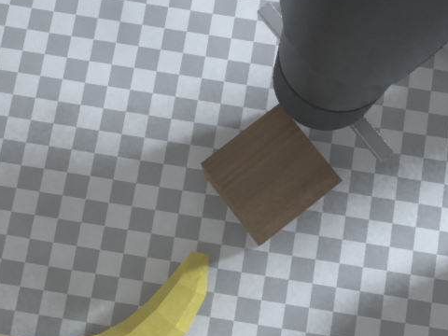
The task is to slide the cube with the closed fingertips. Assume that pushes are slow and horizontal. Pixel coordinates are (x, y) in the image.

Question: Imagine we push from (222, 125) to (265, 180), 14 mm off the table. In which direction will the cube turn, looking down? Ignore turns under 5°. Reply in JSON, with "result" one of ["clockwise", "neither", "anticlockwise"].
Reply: {"result": "neither"}
